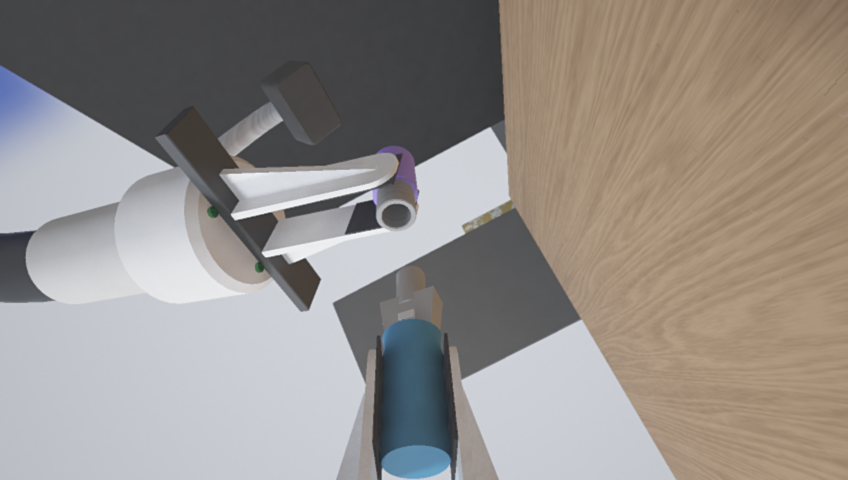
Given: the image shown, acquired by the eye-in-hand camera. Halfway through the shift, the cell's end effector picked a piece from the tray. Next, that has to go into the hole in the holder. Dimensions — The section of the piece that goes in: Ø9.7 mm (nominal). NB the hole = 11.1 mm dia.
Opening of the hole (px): x=396, y=216
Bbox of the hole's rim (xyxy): [381, 203, 411, 228]
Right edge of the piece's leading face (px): x=423, y=275
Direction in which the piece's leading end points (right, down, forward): [-0.04, -0.63, 0.78]
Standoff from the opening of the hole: 24.0 mm
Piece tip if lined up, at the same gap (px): x=399, y=258
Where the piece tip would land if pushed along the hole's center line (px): x=406, y=232
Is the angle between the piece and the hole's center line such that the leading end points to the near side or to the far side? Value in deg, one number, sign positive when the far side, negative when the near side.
0
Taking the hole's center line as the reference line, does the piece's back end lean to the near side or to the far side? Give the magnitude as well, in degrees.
0 degrees
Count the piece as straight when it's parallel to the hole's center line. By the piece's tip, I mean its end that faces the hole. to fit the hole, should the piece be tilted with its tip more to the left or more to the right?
left
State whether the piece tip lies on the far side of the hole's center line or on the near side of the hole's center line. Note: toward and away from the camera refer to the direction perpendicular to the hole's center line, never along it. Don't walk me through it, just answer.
Far side
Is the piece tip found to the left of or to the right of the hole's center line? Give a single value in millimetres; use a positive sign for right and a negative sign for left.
+3.4
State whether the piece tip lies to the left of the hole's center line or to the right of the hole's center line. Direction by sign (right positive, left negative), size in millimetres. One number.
+3.4
